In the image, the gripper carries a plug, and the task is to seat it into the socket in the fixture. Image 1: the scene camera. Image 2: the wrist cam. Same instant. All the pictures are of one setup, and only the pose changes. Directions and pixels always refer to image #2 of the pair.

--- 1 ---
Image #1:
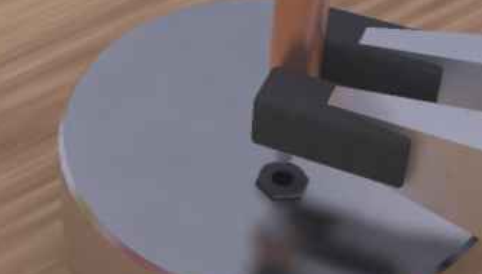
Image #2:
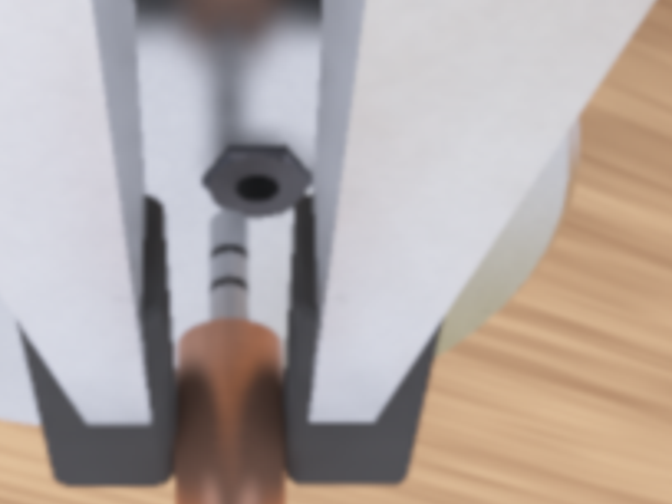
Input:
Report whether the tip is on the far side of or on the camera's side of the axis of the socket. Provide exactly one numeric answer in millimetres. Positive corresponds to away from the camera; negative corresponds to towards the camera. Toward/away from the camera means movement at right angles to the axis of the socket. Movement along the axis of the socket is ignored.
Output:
1.0
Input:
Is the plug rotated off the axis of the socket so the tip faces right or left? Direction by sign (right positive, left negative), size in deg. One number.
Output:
0
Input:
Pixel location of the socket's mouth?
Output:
(257,188)

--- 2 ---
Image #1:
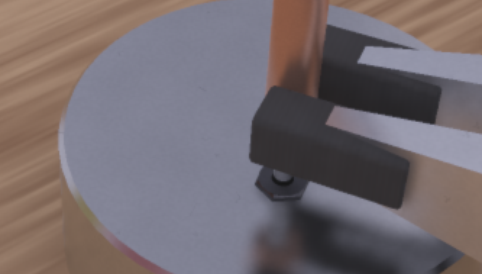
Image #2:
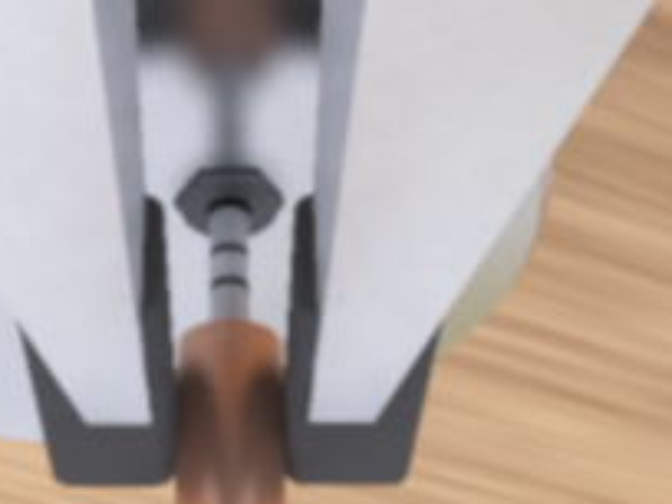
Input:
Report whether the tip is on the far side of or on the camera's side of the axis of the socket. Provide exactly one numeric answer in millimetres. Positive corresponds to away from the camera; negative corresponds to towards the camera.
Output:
0.0
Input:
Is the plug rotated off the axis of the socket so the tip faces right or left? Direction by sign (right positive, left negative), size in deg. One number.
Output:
0
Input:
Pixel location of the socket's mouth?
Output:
(229,210)

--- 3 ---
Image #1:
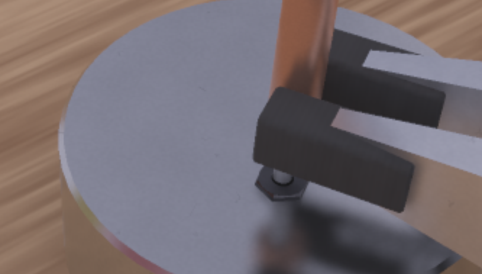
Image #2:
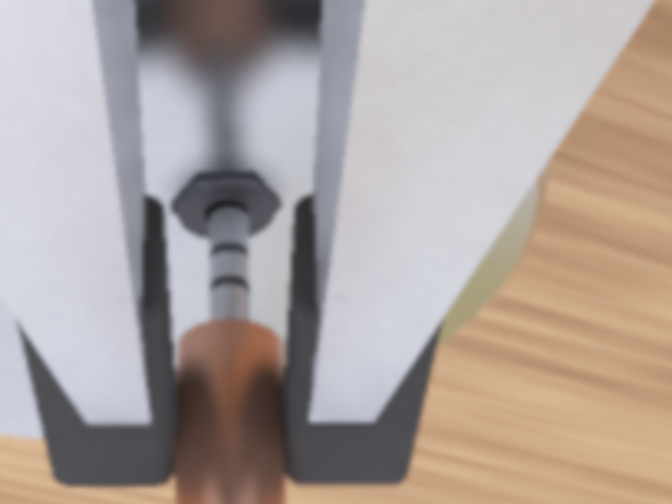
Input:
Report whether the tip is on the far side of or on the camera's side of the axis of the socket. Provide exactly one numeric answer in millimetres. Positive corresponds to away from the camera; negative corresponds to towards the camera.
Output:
0.0
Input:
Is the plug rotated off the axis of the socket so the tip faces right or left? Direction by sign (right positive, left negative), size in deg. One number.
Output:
1
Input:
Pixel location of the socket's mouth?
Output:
(226,213)

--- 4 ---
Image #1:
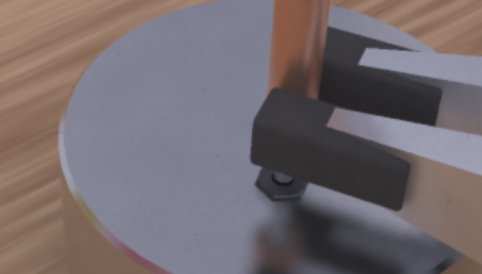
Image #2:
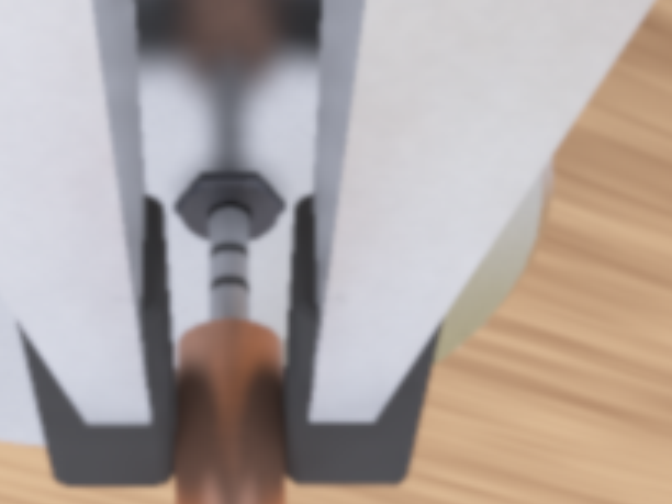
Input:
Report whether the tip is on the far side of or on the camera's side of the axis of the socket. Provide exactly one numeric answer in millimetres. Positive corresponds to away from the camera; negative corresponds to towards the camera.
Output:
-0.1
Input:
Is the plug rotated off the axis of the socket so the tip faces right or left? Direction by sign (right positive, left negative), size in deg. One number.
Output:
0
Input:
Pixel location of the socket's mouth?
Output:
(229,214)
